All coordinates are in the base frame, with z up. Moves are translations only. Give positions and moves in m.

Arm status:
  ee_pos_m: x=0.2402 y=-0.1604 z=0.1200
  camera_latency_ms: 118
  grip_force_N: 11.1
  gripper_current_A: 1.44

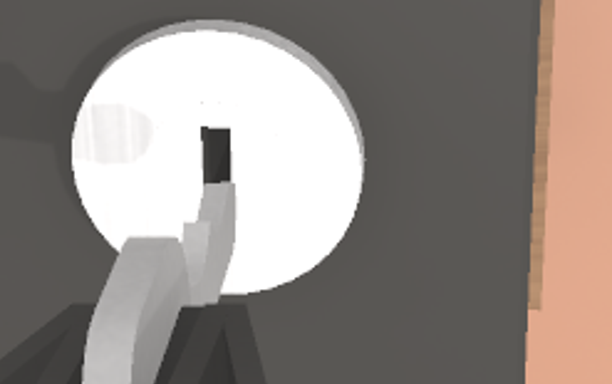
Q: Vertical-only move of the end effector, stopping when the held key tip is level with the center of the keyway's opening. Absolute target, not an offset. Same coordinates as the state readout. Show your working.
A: Now at x=0.2402 y=-0.1604 z=0.1200
Move by x=0.0000 y=0.0000 z=-0.0114
x: 0.2402 + 0.0000 = 0.2402
y: -0.1604 + 0.0000 = -0.1604
z: 0.1200 - 0.0114 = 0.1086
Answer: x=0.2402 y=-0.1604 z=0.1086
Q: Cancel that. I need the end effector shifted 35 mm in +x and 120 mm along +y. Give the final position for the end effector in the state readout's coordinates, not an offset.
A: x=0.2752 y=-0.0404 z=0.1200
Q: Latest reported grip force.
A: 11.1 N
